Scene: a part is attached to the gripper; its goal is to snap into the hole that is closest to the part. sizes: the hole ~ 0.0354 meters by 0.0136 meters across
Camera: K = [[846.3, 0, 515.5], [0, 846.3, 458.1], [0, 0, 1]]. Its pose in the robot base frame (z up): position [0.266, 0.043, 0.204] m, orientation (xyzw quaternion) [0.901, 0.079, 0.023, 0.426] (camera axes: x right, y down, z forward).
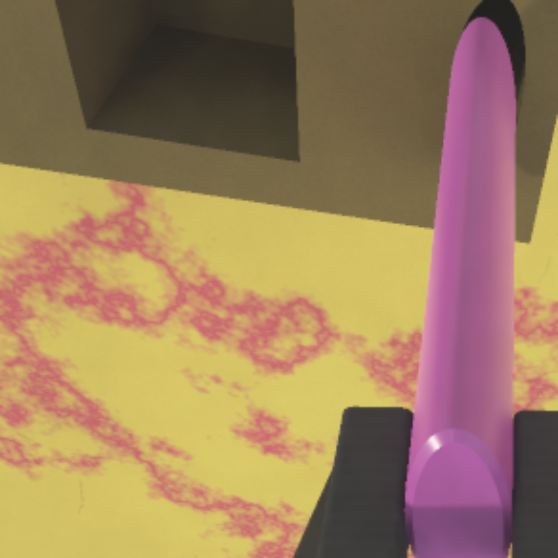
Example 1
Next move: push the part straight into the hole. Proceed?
Not yet. Twist the part 8 deg clockwise, as seen from its tail end. Then push it straight in.
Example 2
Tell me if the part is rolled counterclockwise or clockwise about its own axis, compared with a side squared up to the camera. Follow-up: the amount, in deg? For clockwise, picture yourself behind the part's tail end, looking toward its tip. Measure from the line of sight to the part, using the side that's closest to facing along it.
Counterclockwise, 3 deg
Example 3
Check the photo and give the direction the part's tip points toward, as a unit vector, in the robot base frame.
[-0.02, 0.00, -1.00]
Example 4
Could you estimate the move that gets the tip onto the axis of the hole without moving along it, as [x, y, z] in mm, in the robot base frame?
[0.3, 0.5, 0.0]
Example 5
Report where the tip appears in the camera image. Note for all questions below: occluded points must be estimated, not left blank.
[482, 111]
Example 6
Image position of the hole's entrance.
[485, 93]
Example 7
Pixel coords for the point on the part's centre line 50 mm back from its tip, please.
[472, 288]
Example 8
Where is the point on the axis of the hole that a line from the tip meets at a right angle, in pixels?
[484, 108]
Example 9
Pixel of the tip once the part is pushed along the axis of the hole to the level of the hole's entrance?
[484, 96]
